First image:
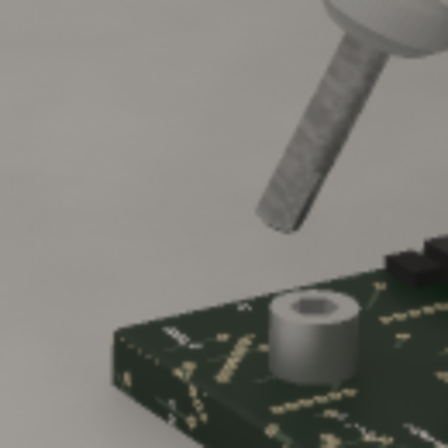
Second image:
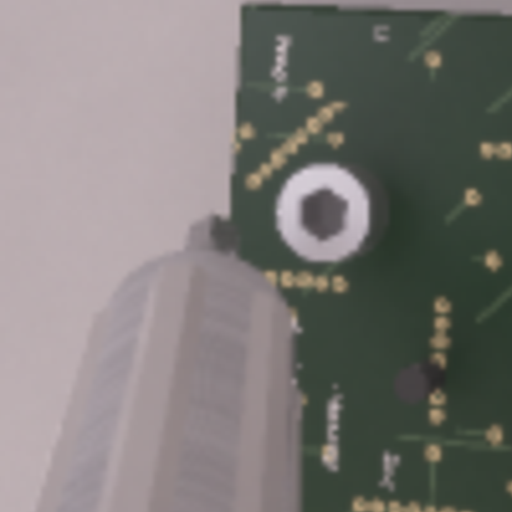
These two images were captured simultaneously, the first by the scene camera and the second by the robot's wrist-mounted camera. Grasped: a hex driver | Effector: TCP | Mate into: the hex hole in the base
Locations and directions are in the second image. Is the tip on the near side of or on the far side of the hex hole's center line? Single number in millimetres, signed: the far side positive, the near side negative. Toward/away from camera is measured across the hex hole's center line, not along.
9
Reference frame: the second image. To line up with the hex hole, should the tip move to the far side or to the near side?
near side
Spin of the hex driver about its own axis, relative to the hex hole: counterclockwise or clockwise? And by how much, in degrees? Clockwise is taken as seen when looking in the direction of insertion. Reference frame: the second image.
0°
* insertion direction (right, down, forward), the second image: [0.30, 0.04, 0.95]
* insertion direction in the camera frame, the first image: [0.02, 0.89, 0.45]
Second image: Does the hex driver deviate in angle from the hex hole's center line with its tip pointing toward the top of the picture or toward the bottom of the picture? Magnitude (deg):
18° up
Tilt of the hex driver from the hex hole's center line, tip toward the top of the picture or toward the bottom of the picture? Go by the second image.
up
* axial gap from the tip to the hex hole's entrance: 15 mm
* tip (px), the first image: (276, 222)
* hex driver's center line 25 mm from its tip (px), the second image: (202, 312)
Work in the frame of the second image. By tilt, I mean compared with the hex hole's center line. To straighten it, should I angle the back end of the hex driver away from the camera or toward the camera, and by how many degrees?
Away from the camera, 16 degrees
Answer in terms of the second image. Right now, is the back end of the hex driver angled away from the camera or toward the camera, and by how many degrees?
Toward the camera, 16 degrees
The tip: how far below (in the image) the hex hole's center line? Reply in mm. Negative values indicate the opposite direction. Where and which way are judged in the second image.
1
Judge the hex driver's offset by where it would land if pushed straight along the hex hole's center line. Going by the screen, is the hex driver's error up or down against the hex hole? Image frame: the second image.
The error is down on the screen.
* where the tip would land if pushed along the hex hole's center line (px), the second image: (257, 231)
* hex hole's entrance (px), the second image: (323, 213)
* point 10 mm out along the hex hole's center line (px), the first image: (316, 240)
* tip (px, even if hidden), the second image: (213, 238)
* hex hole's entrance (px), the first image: (314, 306)
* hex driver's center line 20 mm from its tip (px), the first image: (339, 98)
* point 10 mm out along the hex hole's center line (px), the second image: (297, 217)
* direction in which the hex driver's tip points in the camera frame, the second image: [-0.02, -0.23, 0.97]
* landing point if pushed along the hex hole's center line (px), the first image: (273, 326)
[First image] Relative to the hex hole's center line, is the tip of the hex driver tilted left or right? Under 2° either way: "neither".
left
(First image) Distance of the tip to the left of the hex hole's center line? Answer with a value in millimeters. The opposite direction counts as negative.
6
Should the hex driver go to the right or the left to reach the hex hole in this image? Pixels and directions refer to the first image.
The right
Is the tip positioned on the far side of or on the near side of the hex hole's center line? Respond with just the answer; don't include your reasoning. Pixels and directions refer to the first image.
near side
